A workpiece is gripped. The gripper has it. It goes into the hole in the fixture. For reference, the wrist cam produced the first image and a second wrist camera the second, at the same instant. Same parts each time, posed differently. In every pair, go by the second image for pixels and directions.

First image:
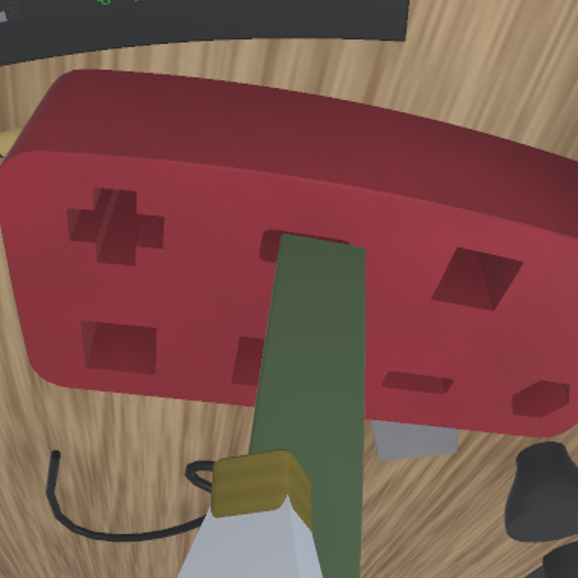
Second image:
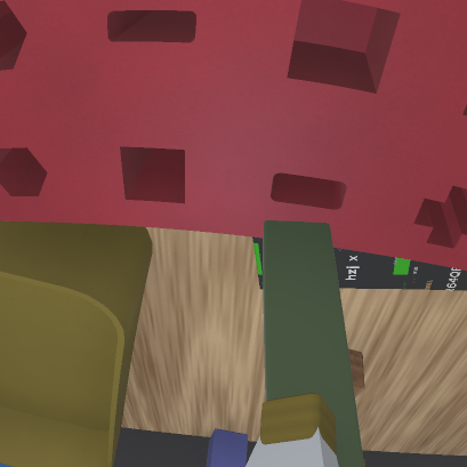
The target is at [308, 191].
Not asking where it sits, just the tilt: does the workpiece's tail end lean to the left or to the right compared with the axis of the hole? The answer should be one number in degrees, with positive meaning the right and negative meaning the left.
5

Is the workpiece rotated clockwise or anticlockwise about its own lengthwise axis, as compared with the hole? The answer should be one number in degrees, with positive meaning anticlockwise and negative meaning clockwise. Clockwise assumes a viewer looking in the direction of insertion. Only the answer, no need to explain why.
3
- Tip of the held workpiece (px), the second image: [296, 231]
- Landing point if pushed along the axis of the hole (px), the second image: [297, 211]

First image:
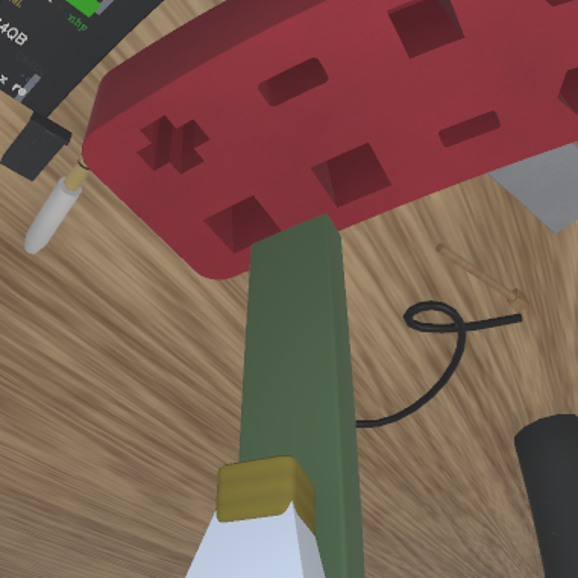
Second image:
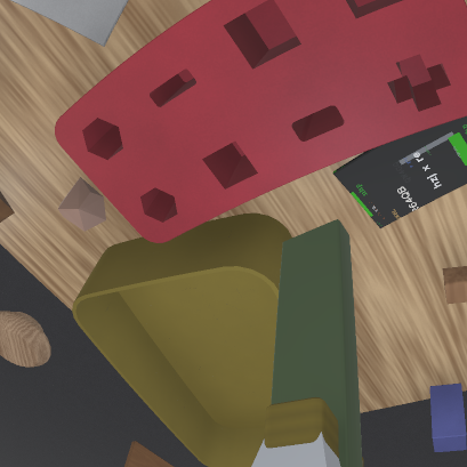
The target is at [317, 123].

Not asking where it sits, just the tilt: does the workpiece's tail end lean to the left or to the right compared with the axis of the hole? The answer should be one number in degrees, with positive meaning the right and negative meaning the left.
6

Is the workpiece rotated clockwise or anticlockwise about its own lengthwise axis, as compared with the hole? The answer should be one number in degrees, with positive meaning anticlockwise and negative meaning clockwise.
0
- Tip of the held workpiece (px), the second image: [315, 239]
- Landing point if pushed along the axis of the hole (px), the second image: [334, 133]

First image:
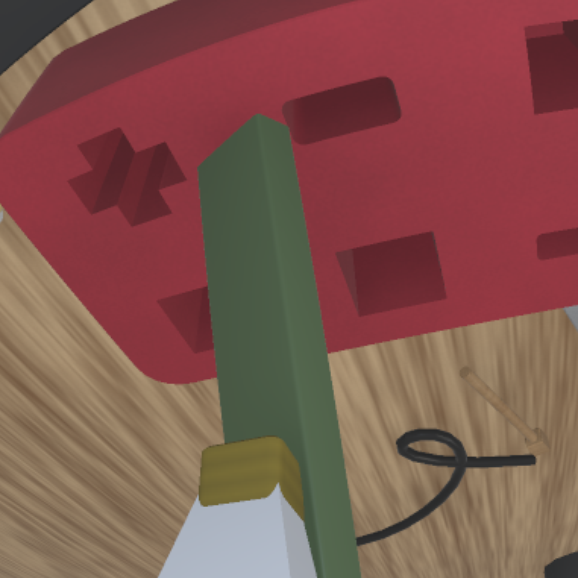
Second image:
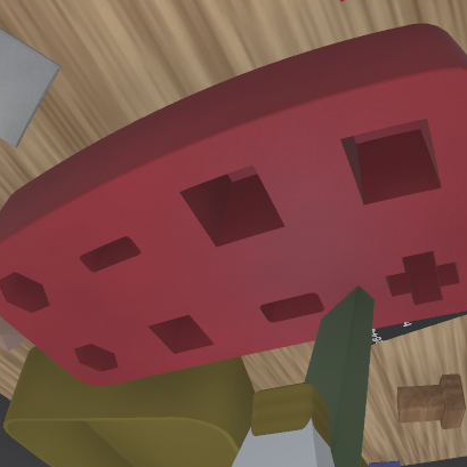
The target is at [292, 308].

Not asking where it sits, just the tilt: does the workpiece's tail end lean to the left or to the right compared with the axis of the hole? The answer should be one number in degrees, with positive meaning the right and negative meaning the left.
-8

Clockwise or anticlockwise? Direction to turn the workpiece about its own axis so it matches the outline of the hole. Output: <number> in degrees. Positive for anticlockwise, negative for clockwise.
-31
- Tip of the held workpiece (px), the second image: [347, 310]
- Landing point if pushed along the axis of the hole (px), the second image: [346, 298]
